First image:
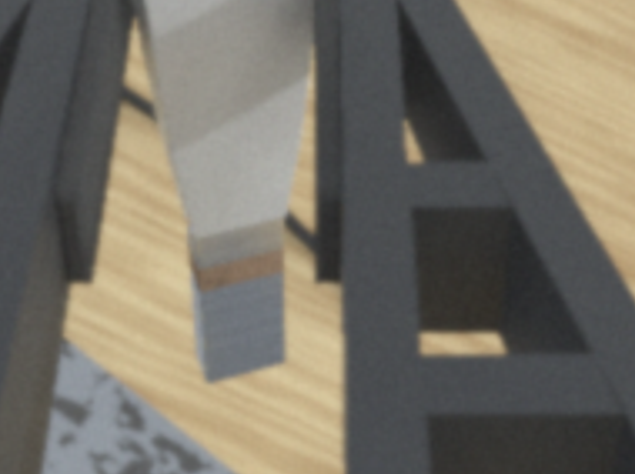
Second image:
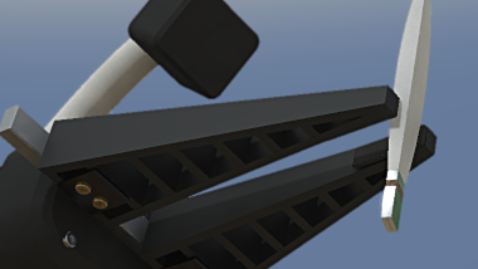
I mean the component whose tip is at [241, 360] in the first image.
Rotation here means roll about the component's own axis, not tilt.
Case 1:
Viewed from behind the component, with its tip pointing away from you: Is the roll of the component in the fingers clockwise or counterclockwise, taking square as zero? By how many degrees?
Counterclockwise, 19°
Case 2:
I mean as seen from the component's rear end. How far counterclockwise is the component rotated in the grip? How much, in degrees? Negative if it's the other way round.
19
